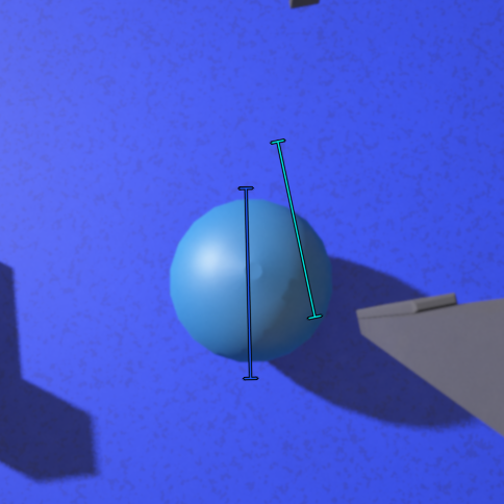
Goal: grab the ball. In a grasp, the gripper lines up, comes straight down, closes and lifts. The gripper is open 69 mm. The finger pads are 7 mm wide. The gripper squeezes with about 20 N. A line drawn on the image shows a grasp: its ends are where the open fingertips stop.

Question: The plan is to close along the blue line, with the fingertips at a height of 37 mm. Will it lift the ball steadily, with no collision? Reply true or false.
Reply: true
